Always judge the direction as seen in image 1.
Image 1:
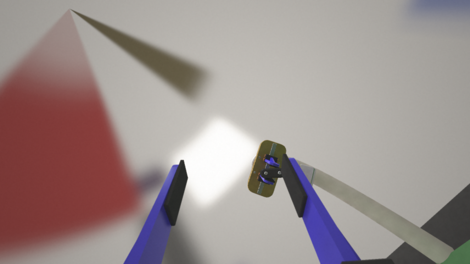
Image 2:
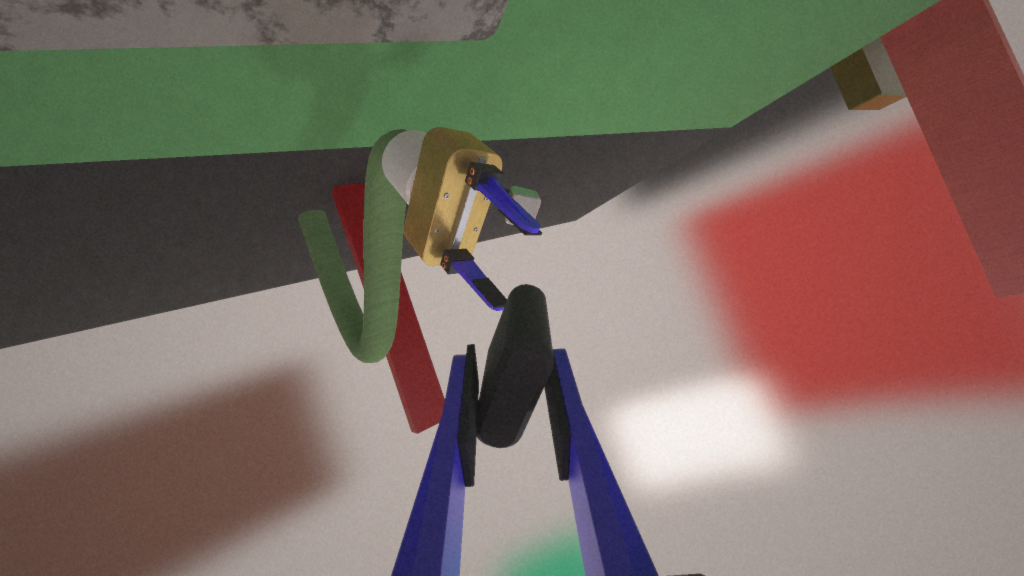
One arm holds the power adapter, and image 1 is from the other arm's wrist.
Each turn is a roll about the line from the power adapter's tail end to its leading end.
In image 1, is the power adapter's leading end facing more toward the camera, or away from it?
Toward
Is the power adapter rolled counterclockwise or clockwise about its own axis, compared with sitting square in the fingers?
Counterclockwise
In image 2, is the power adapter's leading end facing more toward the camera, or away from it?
Away
